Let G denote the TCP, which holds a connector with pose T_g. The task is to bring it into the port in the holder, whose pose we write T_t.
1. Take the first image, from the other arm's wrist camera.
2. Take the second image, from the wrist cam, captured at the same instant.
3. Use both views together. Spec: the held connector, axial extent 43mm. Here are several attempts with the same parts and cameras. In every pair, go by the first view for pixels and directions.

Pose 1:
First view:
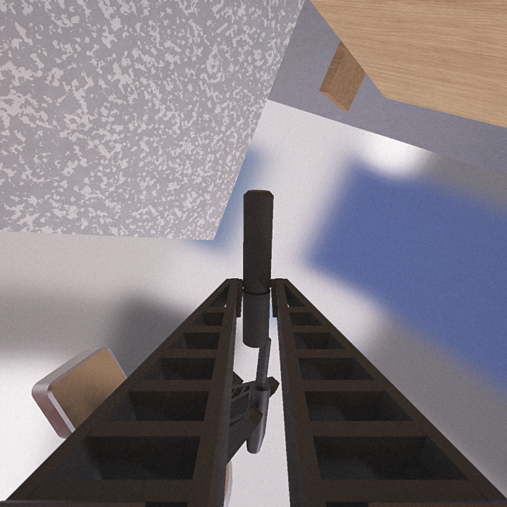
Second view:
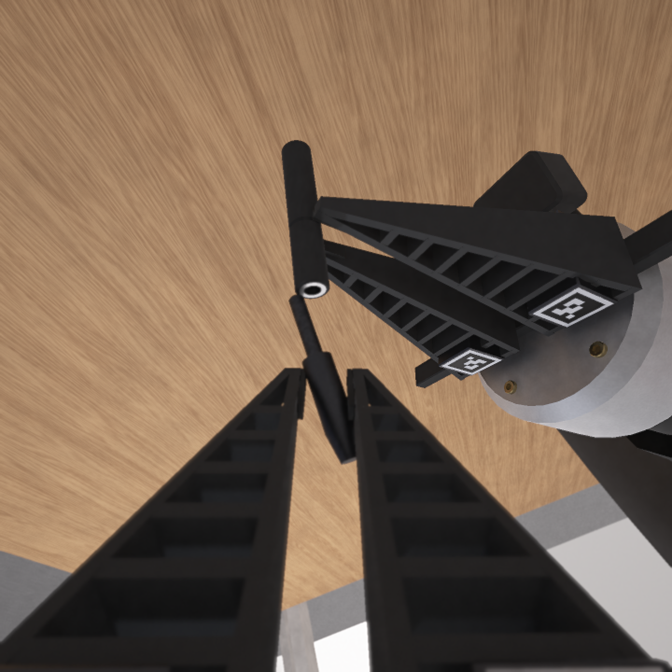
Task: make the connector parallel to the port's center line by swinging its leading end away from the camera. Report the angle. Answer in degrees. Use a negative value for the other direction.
-10.5
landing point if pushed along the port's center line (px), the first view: (266, 336)

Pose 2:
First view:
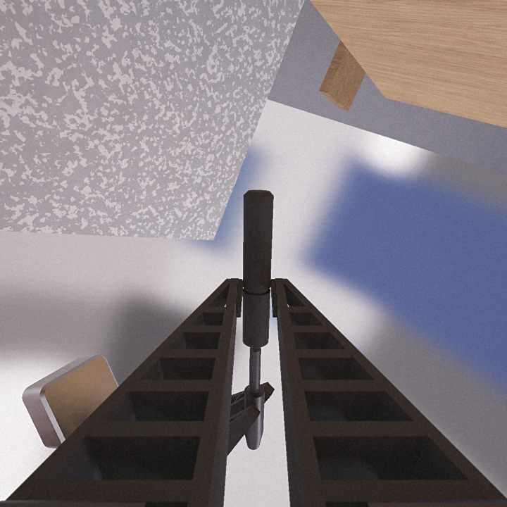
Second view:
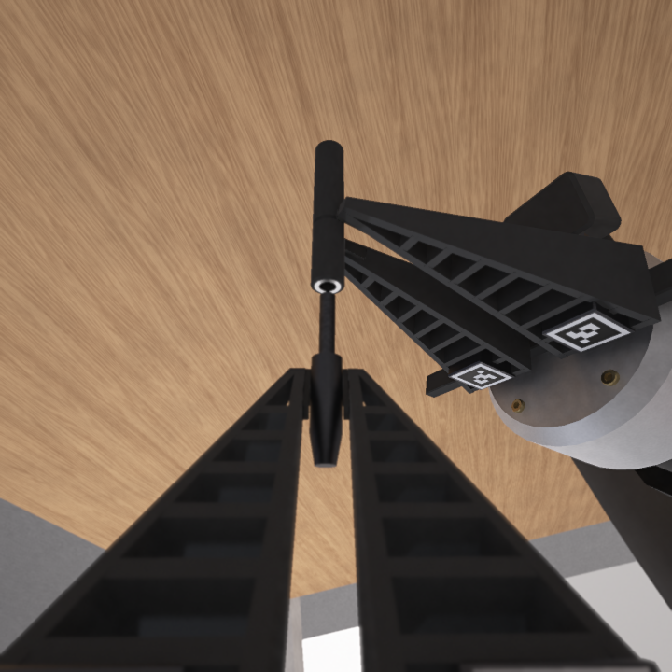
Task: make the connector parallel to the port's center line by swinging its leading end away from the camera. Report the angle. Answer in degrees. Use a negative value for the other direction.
0.0
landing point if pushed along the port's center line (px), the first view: (255, 341)

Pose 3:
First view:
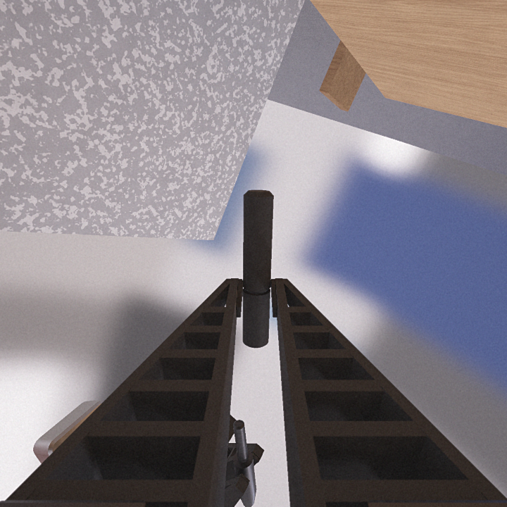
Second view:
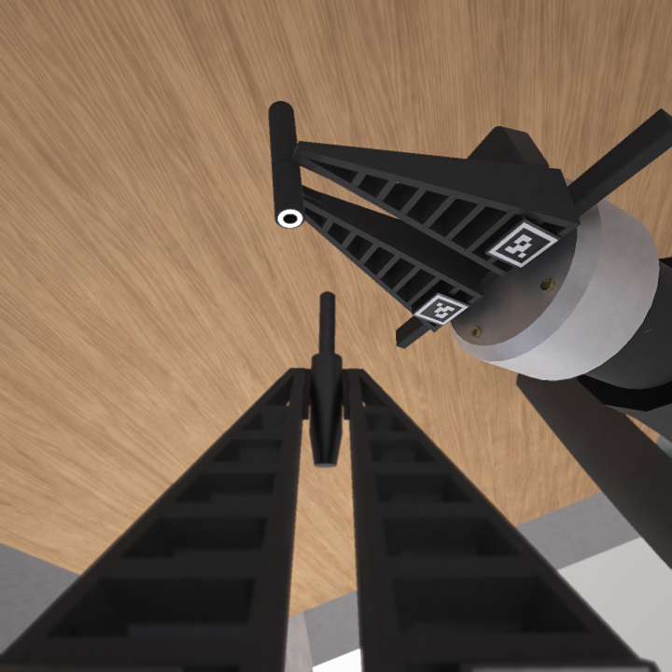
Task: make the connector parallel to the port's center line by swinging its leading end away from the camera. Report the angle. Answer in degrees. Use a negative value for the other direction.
4.8
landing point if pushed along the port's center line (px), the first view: (238, 351)

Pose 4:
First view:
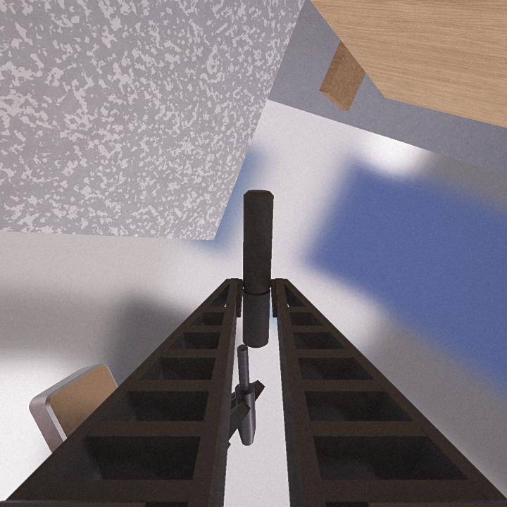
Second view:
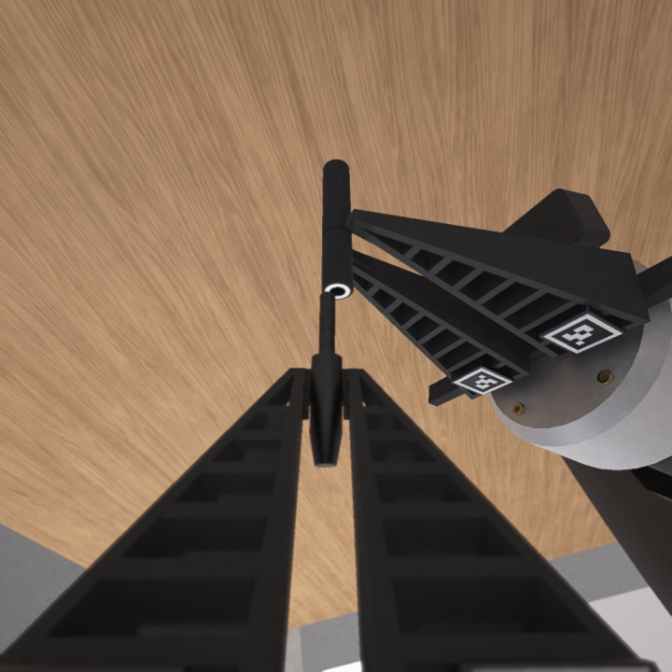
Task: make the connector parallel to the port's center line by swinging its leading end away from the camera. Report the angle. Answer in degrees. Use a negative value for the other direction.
-1.0
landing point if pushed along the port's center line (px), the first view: (242, 332)
